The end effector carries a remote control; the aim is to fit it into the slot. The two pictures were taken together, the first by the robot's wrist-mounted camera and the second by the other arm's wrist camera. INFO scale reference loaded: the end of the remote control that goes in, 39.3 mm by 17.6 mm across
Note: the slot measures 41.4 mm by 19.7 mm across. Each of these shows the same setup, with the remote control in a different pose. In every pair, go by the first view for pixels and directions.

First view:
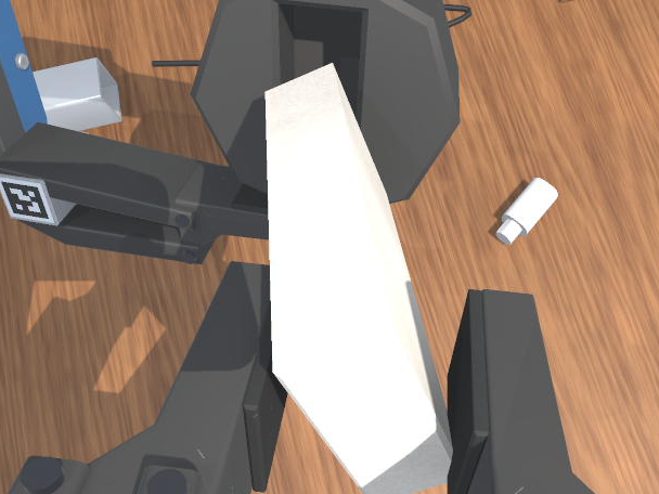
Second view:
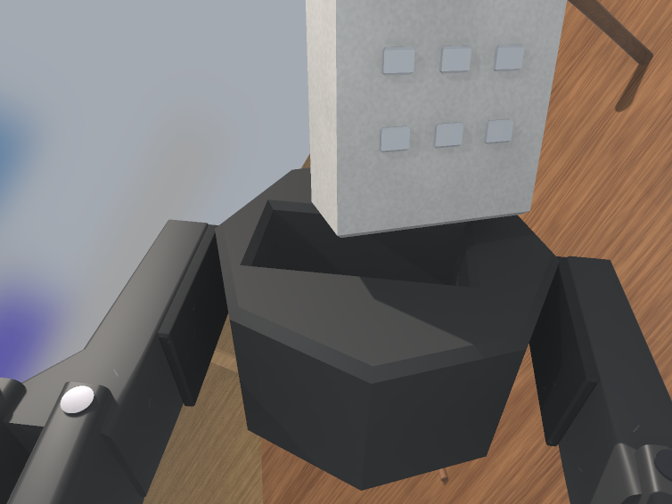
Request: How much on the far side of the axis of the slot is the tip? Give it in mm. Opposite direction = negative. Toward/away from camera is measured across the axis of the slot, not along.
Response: 9

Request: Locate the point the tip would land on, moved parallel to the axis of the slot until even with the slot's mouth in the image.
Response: [332, 134]

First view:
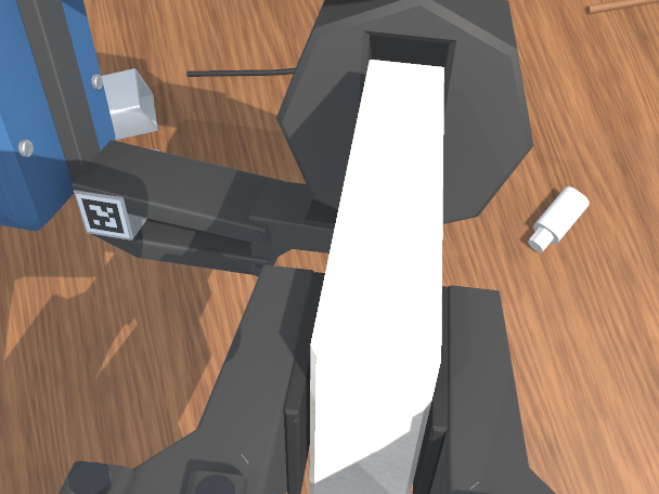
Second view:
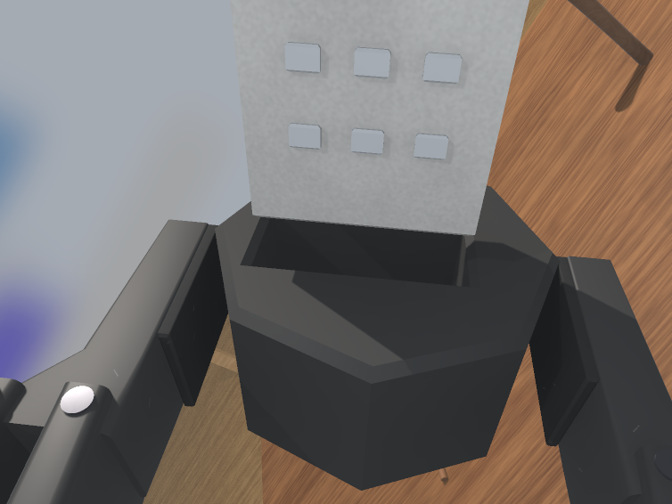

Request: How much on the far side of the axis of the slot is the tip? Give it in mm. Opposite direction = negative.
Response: 0

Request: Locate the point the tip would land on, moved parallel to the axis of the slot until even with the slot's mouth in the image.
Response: [400, 120]

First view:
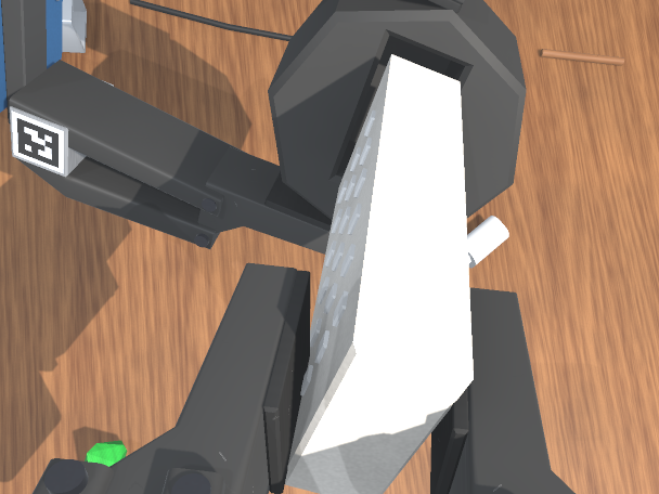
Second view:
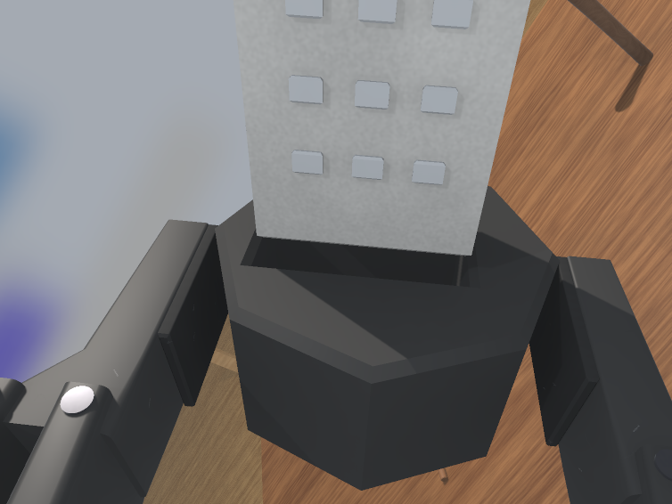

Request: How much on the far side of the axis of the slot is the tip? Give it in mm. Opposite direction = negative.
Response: 0

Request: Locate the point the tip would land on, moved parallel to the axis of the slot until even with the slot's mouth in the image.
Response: [396, 128]

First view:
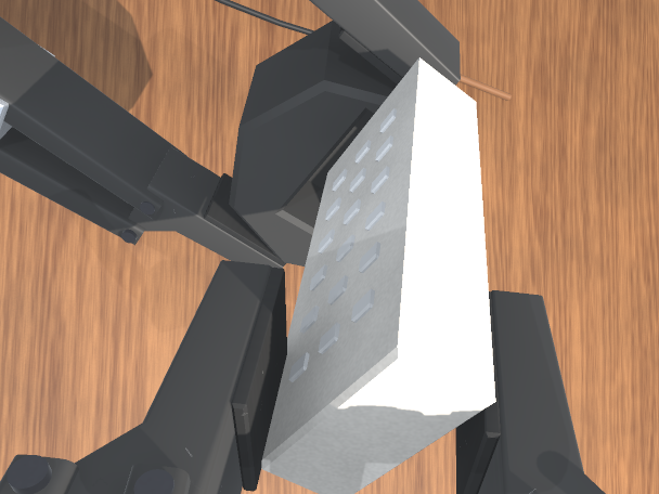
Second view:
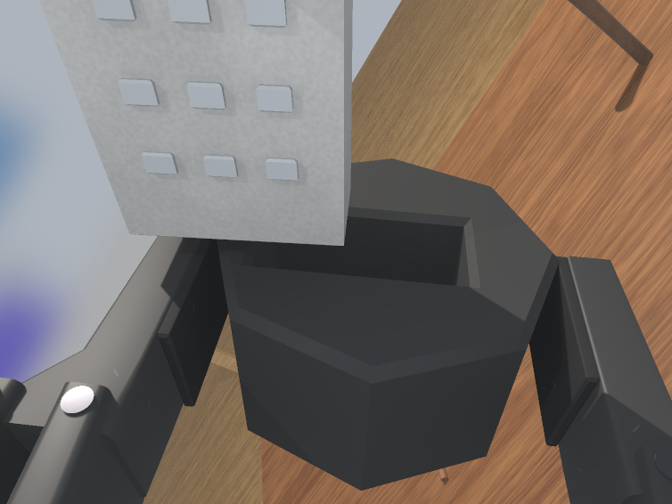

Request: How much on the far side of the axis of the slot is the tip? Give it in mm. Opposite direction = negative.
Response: -19

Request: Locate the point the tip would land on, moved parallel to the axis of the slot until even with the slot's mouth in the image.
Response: [397, 126]

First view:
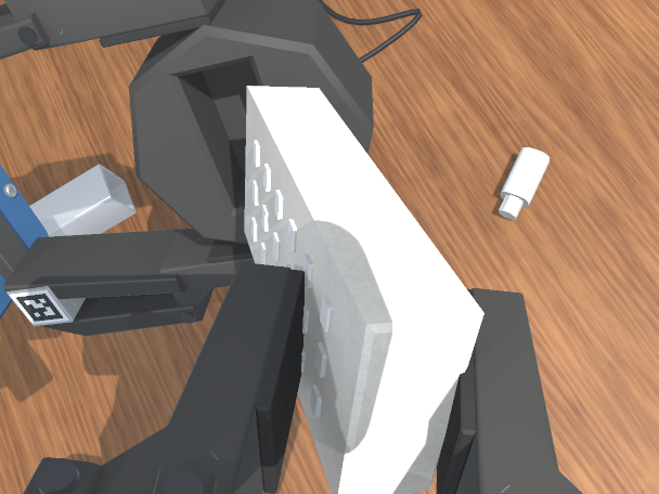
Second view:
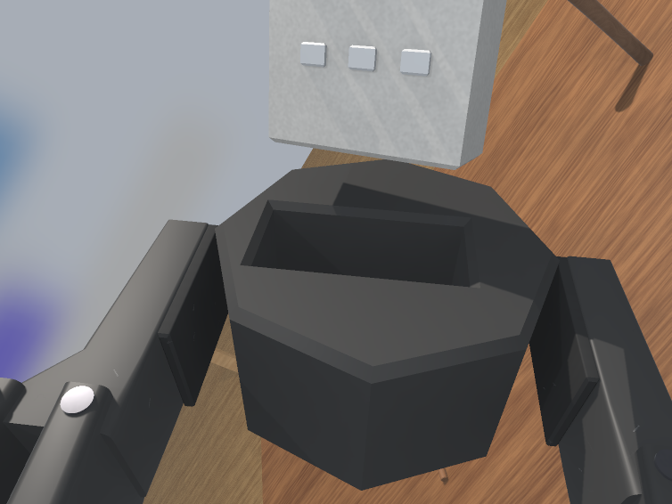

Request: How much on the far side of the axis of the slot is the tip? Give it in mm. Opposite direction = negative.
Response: -6

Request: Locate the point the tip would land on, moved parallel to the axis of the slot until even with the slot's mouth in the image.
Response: [283, 136]

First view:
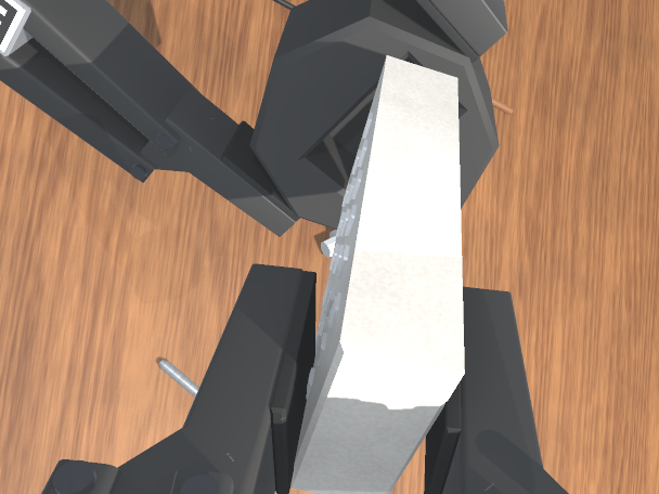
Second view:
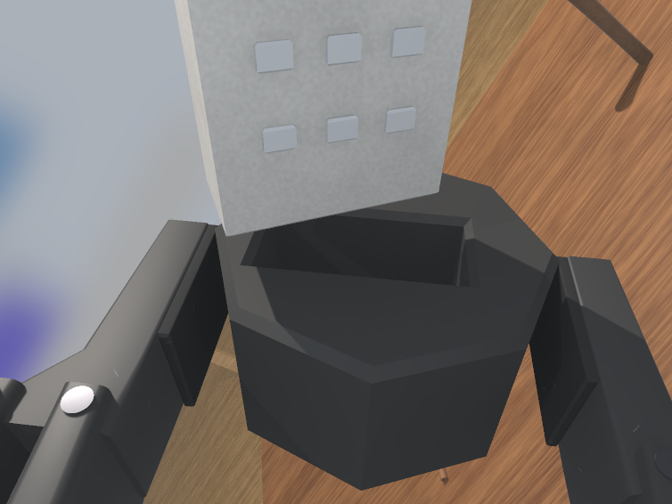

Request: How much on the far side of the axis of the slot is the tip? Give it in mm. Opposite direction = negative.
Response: -7

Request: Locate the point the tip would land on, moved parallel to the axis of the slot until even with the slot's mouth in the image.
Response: [398, 115]
